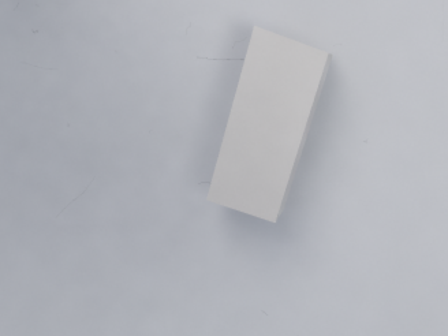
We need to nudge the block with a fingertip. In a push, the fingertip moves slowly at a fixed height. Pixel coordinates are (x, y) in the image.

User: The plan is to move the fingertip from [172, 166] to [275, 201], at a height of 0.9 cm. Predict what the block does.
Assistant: It slides, and turns counterclockwise by about 40° (seen from above).
